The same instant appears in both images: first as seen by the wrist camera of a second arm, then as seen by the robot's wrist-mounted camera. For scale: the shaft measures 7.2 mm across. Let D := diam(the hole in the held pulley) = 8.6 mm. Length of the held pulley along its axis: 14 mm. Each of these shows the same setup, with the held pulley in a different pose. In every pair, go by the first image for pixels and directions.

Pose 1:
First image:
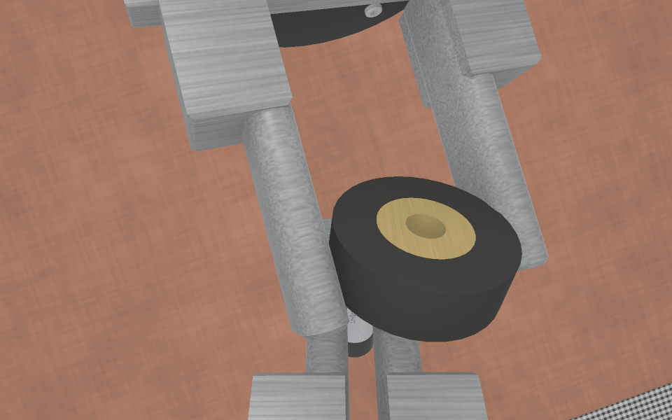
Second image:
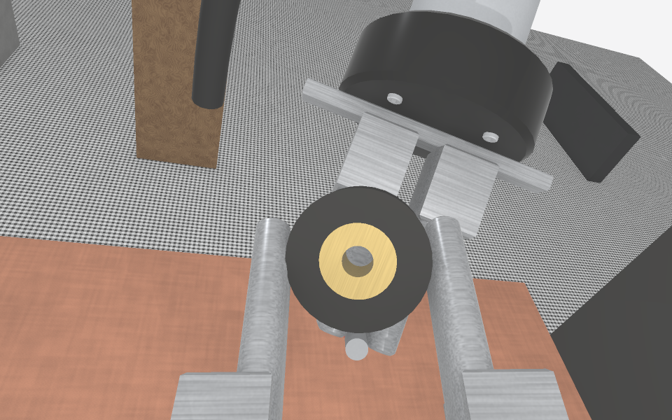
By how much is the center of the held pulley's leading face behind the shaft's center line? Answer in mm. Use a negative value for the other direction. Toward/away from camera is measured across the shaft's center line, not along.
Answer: -28.1
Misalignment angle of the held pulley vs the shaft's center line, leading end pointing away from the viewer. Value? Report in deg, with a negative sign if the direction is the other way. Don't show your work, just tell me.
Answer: -2
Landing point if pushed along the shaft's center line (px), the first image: x=410, y=284

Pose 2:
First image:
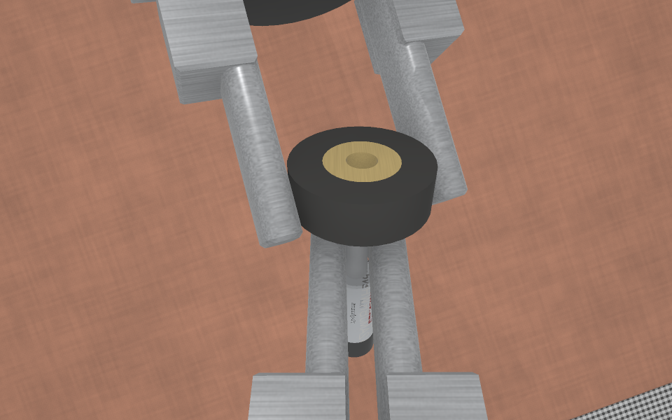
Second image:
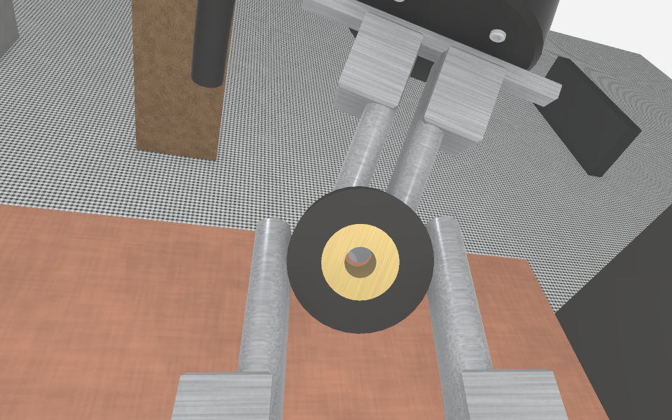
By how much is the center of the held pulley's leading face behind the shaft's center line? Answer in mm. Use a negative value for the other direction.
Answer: +0.2
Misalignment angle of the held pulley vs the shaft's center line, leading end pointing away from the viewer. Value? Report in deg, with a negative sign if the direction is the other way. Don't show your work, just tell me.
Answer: 0
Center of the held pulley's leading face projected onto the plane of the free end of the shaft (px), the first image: x=360, y=207

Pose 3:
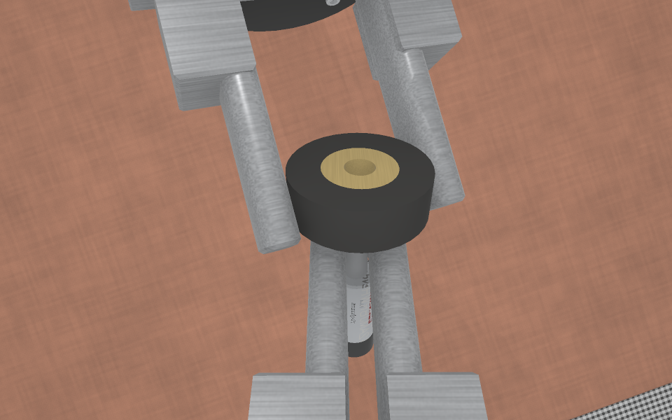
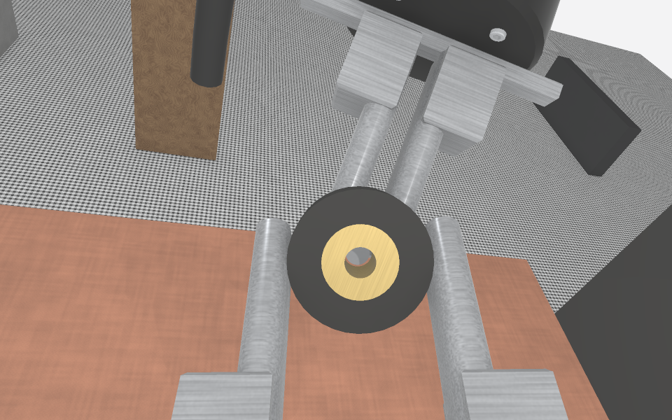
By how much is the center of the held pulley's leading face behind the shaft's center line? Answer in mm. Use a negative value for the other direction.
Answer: -0.2
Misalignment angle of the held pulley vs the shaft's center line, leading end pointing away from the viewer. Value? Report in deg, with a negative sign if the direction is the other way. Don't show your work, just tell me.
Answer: 0
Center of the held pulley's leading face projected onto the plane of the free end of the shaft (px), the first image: x=358, y=208

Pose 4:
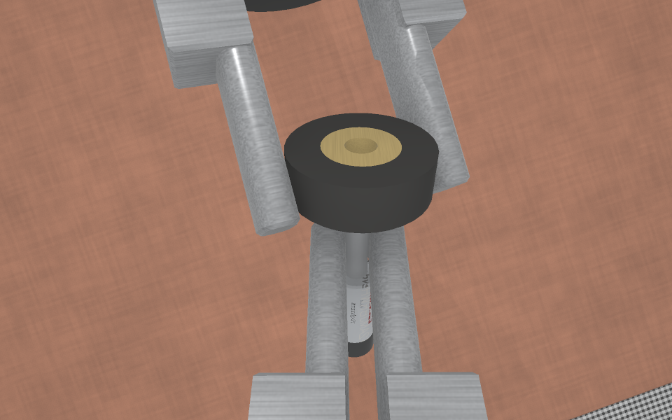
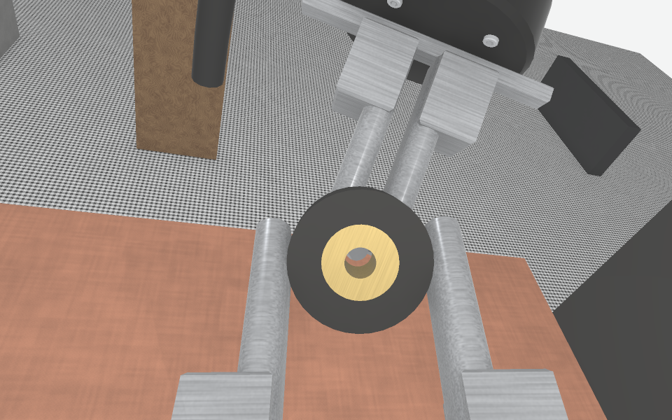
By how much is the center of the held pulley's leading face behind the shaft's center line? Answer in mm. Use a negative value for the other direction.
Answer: -0.4
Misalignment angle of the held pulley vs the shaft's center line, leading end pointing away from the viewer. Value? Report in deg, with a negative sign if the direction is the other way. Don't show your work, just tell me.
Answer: 0
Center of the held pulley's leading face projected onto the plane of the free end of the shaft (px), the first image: x=358, y=209
